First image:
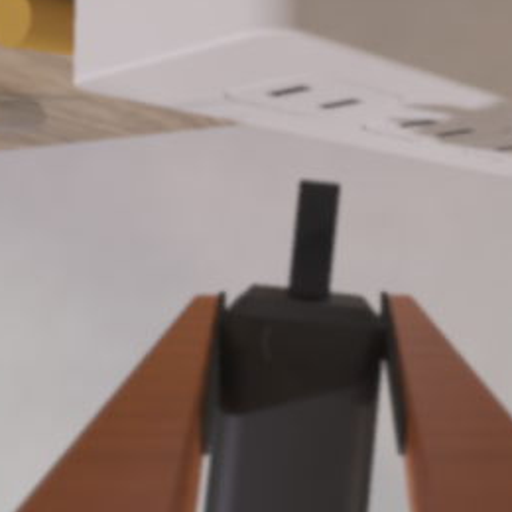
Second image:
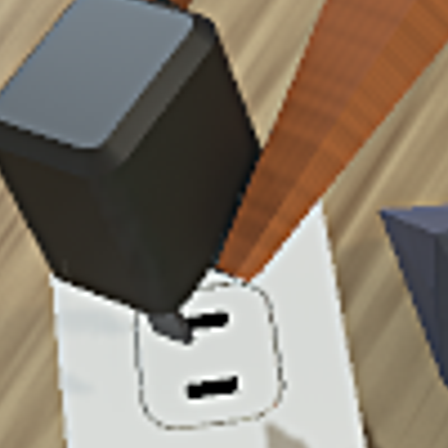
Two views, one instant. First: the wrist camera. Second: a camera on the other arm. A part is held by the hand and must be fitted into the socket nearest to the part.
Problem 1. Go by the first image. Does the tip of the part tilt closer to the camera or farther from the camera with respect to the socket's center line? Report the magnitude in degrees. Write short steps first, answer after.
If it were straight, the part would be seen about 82° from end-on
It's seen about 88° from end-on
Its tail end leans 88 - 82 = 6° farther from the camera, so its tip points closer to the camera
Final answer: closer, 6 deg
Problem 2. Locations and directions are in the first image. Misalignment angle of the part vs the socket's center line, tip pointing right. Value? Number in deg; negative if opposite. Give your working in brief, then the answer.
Tip at (319, 182)
30 mm back along its center line: (299, 377)
If it were straight, that would be at (323, 381)
The difference has a component of 24.5 px left
At about 6.6 px/mm, that's 24.5 / 6.6 = 3.7 mm
Its tail end leans asin(3.7 / 30) = 7° that way, so its tip points right
Final answer: 7
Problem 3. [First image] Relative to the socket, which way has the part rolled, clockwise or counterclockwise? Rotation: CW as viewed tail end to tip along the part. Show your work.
Across its tip, its midline runs from (299, 180) to (339, 184)
Matched to the socket, that would run from (304, 181) to (335, 183)
So it's rolled about 40° clockwise
Final answer: clockwise
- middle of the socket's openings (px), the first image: (315, 97)
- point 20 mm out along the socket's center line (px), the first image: (317, 224)
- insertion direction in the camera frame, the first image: [-0.02, -0.98, 0.20]
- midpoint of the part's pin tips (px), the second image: (198, 303)
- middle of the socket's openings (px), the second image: (207, 354)
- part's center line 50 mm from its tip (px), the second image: (96, 78)
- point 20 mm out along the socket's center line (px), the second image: (193, 271)
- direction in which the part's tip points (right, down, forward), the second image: [0.17, 0.44, 0.88]
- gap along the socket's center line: 13.4 mm
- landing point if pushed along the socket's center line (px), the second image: (207, 358)
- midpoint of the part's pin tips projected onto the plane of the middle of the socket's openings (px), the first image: (318, 98)
